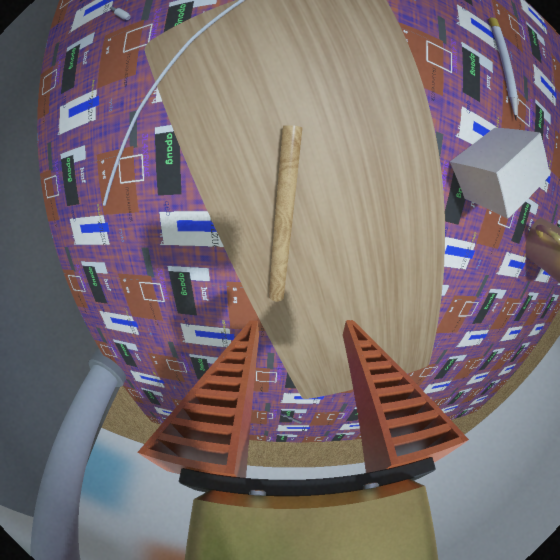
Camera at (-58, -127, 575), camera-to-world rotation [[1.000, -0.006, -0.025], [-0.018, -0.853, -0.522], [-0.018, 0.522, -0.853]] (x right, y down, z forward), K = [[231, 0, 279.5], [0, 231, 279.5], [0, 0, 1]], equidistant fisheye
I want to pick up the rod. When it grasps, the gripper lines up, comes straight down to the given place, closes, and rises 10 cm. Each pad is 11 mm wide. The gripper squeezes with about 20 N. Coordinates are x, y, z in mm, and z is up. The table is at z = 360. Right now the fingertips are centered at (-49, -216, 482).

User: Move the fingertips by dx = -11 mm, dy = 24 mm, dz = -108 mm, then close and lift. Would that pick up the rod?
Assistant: No.
